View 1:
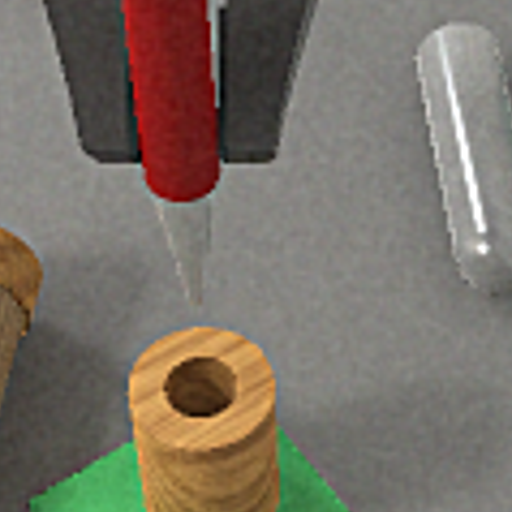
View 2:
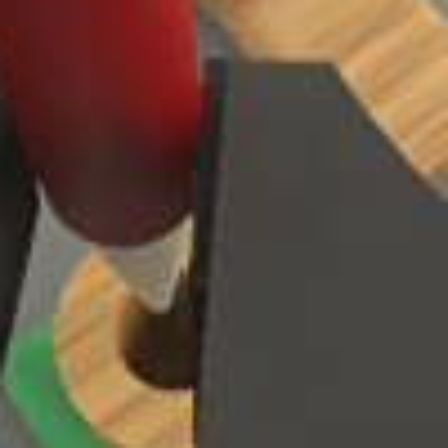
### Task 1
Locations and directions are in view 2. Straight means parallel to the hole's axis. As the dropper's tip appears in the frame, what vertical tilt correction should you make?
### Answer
Tip tilted up

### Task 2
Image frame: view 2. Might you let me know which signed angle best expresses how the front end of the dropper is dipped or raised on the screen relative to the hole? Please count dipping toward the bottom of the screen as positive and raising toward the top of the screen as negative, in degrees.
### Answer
+2°

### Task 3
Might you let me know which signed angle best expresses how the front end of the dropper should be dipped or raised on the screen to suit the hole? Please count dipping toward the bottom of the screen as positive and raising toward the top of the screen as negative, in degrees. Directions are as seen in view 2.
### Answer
-2°

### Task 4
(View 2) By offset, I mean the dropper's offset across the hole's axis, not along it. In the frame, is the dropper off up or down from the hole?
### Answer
down

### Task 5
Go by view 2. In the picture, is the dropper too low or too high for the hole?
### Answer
It's too low in the picture.
